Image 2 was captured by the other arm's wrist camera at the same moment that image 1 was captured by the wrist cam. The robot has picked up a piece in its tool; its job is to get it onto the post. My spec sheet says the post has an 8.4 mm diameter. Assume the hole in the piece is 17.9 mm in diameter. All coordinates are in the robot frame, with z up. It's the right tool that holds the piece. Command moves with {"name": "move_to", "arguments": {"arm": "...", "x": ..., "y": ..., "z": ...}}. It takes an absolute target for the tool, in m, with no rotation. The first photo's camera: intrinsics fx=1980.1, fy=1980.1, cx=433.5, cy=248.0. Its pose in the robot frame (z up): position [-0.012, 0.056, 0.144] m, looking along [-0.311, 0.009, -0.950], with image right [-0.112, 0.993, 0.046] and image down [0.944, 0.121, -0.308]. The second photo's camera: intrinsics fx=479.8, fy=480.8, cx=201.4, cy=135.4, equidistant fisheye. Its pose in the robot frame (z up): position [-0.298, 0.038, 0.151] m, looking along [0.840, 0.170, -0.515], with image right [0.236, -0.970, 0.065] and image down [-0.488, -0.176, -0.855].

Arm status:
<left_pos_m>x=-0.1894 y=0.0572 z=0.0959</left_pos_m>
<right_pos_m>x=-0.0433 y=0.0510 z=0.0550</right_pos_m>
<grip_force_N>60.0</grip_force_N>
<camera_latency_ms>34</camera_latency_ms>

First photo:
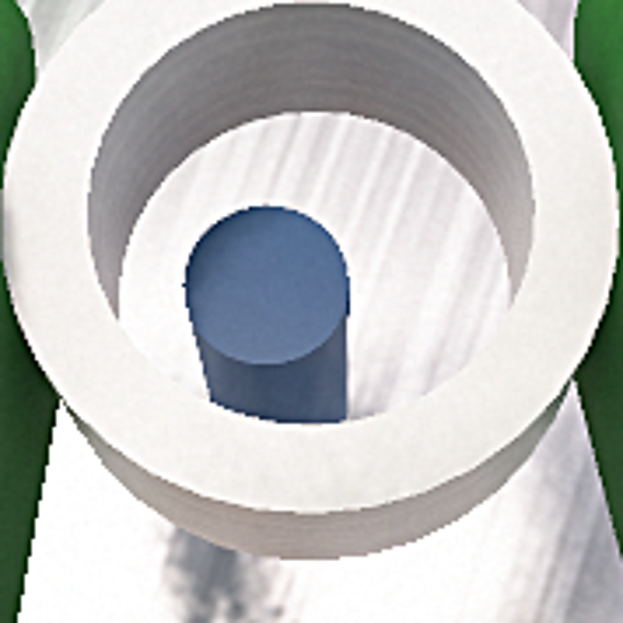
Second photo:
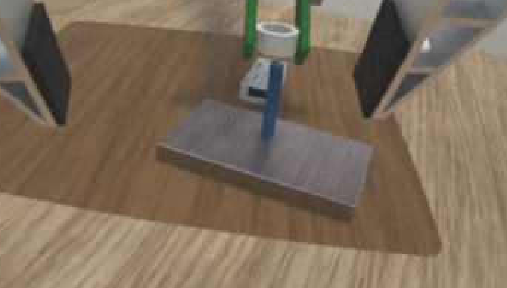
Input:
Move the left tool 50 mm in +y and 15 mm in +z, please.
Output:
{"name": "move_to", "arguments": {"arm": "left", "x": -0.1894, "y": 0.1072, "z": 0.1109}}

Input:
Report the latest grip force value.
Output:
60.0 N

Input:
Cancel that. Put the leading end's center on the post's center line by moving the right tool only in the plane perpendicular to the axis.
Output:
{"name": "move_to", "arguments": {"arm": "right", "x": -0.0460, "y": 0.0481, "z": 0.0550}}
